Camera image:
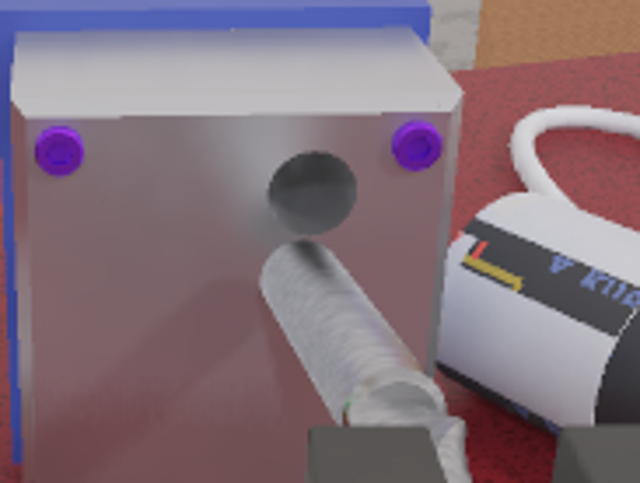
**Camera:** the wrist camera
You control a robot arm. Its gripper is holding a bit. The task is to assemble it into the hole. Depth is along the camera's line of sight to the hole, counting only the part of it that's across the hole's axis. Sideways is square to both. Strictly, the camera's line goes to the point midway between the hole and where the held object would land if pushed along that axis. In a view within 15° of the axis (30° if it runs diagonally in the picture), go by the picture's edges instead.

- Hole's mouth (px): (312, 193)
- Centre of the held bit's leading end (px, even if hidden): (299, 276)
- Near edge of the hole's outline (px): (297, 154)
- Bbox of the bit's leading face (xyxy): [267, 246, 330, 307]
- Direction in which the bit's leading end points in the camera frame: [-0.08, -0.31, 0.95]
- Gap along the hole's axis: 8 mm
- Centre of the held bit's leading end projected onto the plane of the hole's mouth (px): (289, 250)
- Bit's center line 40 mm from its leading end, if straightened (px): (364, 461)

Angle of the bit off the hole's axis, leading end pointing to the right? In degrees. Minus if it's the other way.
-5

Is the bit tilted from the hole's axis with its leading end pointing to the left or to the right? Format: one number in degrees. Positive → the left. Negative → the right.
5

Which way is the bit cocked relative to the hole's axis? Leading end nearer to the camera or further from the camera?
Further

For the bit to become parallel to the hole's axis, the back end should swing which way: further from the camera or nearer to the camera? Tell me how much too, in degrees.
Further, 6°

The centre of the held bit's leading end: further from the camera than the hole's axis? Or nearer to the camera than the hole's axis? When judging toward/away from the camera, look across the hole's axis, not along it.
Further

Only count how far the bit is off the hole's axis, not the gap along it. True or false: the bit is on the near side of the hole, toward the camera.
False
